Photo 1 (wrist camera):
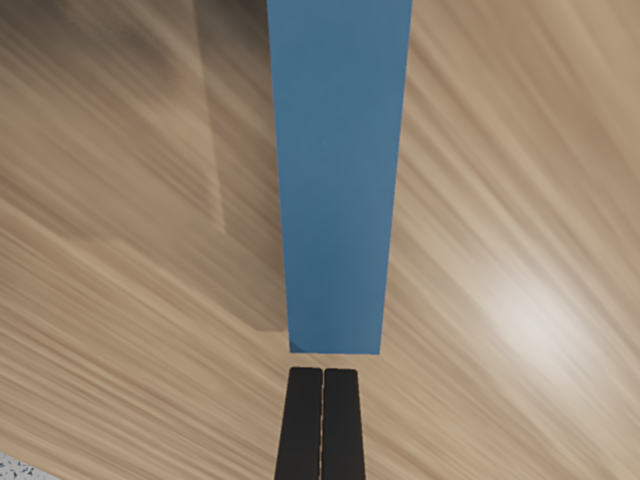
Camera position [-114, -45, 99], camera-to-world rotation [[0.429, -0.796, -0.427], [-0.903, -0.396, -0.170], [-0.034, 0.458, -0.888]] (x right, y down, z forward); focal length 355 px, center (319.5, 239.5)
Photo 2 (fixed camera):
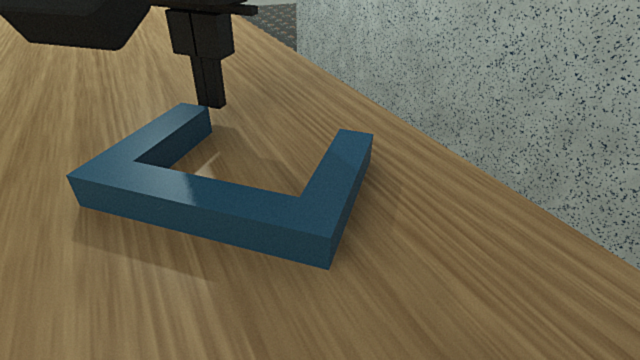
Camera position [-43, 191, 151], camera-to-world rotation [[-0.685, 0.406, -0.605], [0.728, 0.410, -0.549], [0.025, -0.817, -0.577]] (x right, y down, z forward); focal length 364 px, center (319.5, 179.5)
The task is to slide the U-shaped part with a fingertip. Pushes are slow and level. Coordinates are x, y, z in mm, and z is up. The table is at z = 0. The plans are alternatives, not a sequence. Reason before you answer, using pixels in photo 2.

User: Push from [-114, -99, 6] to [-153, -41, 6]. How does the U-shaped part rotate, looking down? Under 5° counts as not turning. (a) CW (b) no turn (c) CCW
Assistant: Center of mass: [227, 178]
Path: [108, 141] to [192, 151]
Looking along the push, its line passes 36 mm left of the center of mass.
Pushing on the left turns it clockwise.
Answer: a

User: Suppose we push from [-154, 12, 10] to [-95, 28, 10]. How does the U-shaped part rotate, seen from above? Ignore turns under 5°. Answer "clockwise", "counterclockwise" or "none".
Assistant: Center of mass: [227, 178]
Path: [233, 174] to [162, 228]
Looking along the push, its line passes 1 mm right of the center of mass.
That leaves almost no lever to turn it.
Answer: none

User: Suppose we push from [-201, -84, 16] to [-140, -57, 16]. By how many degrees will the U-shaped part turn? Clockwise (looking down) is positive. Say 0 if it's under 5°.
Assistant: Center of mass: [227, 178]
Path: [212, 104] to [163, 138]
Looking along the push, its line passes 68 mm right of the center of mass.
Pushing on the right turns it counterclockwise.
Answer: -19

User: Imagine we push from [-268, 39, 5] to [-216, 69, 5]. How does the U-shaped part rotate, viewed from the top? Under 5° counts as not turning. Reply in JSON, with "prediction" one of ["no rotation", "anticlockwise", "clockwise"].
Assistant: Center of mass: [227, 178]
Path: [367, 138] to [356, 178]
Looking along the push, its line passes 81 mm left of the center of mass.
Pushing on the left turns it clockwise.
Answer: {"prediction": "clockwise"}

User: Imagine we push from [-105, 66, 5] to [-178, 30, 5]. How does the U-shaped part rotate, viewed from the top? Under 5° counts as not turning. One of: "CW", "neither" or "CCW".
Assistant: Center of mass: [227, 178]
Path: [218, 260] to [279, 176]
Looking along the push, its line passes 27 mm right of the center of mass.
Pushing on the right turns it counterclockwise.
Answer: CCW

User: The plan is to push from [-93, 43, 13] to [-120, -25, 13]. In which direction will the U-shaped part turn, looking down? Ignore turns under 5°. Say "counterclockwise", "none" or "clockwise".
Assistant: Center of mass: [227, 178]
Path: [172, 238] to [159, 168]
Looking along the push, its line passes 39 mm left of the center of mass.
Pushing on the left turns it clockwise.
Answer: clockwise

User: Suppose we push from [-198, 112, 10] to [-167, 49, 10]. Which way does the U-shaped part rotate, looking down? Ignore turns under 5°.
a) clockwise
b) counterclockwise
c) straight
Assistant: Center of mass: [227, 178]
Path: [394, 212] to [284, 189]
Looking along the push, its line passes 4 mm right of the center of mass.
That leaves almost no lever to turn it.
Answer: c

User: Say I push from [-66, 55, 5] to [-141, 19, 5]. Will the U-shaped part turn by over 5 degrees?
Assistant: Center of mass: [227, 178]
Path: [136, 294] to [224, 193]
Looking along the push, its line passes 1 mm right of the center of mass.
That leaves almost no lever to turn it.
Answer: No.
